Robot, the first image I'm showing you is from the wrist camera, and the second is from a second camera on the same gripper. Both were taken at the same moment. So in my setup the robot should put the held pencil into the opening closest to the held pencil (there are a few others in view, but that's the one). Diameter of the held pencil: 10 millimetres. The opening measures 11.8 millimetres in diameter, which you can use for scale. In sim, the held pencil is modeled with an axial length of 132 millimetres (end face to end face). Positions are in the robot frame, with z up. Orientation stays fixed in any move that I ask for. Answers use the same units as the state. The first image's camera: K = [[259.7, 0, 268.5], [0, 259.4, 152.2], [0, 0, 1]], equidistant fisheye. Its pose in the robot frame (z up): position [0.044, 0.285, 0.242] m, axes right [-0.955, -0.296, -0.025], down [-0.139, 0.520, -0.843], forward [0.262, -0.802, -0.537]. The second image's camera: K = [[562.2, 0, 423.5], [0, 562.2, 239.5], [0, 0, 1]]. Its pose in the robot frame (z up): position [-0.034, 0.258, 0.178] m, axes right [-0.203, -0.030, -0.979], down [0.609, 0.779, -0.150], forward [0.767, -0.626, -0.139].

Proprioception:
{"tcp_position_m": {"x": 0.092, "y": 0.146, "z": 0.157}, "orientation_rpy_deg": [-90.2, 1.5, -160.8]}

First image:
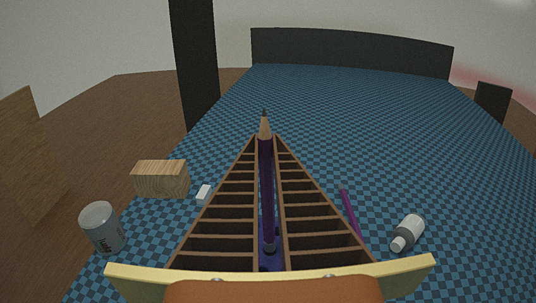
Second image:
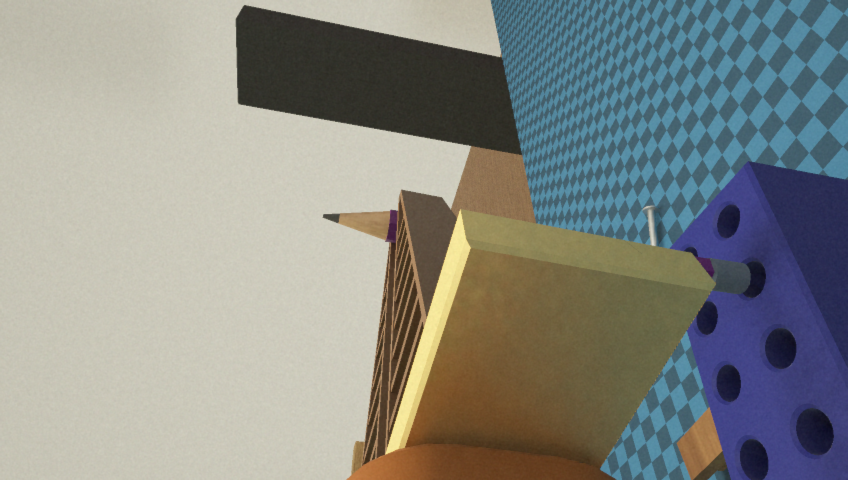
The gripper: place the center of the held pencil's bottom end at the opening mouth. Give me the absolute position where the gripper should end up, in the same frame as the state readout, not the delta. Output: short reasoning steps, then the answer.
Now at {"x": 0.092, "y": 0.146, "z": 0.157}
Move by {"x": 0.000, "y": -0.001, "z": -0.003}
x: 0.092 + 0.000 = 0.092
y: 0.146 - 0.001 = 0.145
z: 0.157 - 0.003 = 0.154
So: {"x": 0.092, "y": 0.145, "z": 0.154}
